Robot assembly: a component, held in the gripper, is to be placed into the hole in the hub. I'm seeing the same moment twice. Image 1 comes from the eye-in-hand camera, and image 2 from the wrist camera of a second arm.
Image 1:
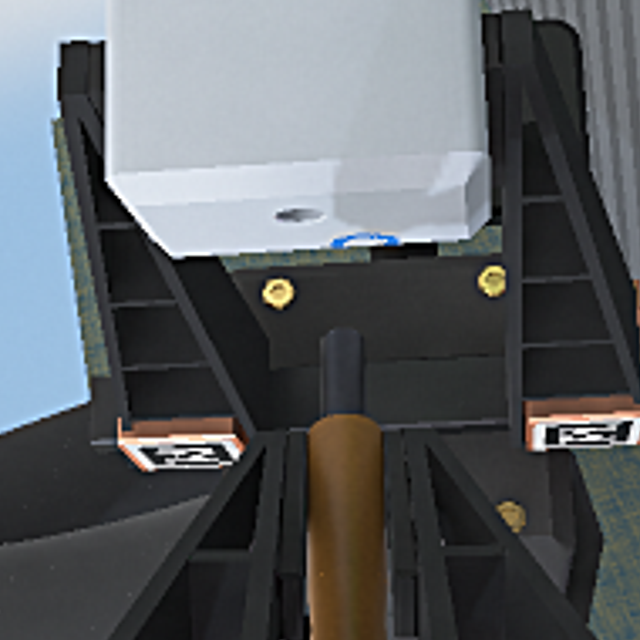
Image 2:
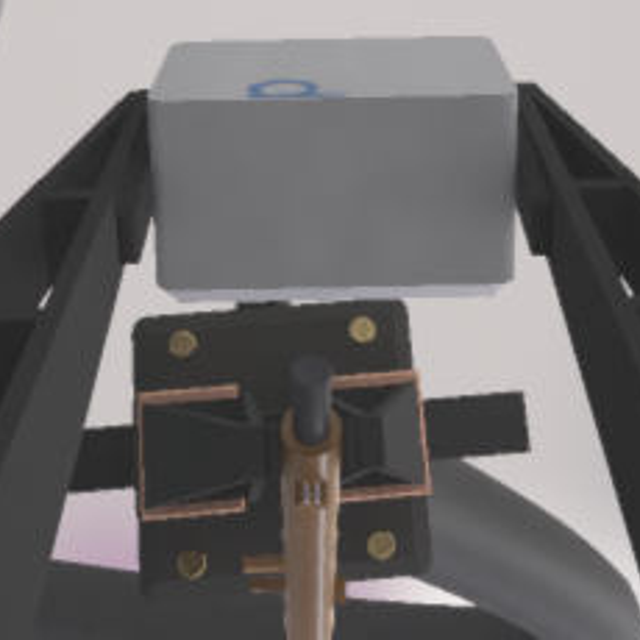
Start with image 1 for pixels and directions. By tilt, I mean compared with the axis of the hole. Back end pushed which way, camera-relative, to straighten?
Away from the camera.
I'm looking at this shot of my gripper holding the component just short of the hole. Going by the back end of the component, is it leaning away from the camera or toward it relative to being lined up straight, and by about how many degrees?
Toward the camera, 28.6°
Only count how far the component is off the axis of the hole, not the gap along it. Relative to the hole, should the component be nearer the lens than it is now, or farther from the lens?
Nearer
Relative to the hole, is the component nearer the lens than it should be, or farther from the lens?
Farther
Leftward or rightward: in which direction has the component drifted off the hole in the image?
Rightward
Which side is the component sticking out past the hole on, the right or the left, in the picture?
right
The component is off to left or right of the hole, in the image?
Right
